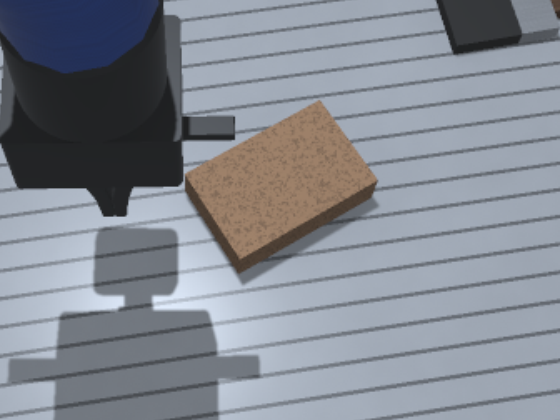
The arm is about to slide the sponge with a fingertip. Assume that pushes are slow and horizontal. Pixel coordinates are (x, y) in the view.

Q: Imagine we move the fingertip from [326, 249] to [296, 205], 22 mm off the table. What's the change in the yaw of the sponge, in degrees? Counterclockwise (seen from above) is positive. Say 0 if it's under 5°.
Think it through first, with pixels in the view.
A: In the view, it goes mostly up.
The center of mass is at [279, 185]. Projected to the push's height, it's at [280, 181].
The push's line passes through the center of mass.
Pushing up, through the center of mass, slides it with almost no turn.
Answer: 0
